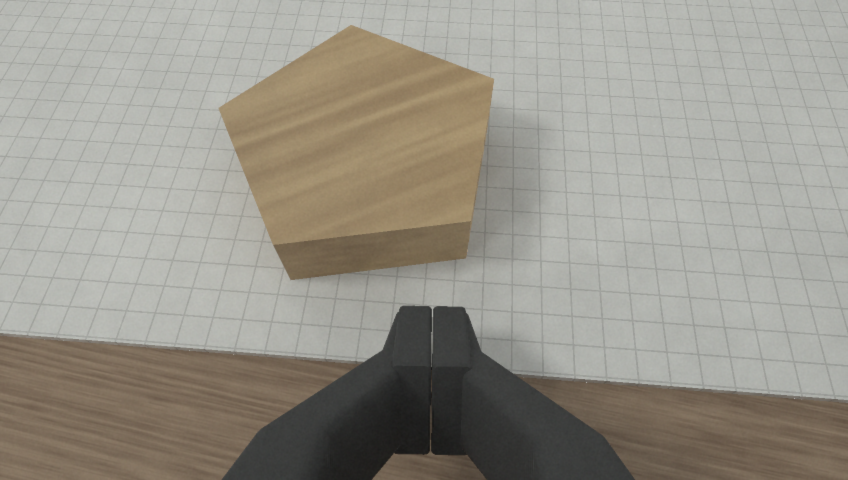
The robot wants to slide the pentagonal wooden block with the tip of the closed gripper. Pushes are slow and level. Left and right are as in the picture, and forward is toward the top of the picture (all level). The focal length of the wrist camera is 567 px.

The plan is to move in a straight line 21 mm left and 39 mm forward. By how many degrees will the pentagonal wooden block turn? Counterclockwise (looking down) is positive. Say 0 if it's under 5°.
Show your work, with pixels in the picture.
The push goes from [431, 345] to [357, 214].
In the picture, it goes mostly up.
The center of mass is at [365, 150]. Projected to the push's height, it's at [366, 155].
The push's line passes left of the center of mass.
Pushing up, left of the center of mass, turns it clockwise.
Answer: -11
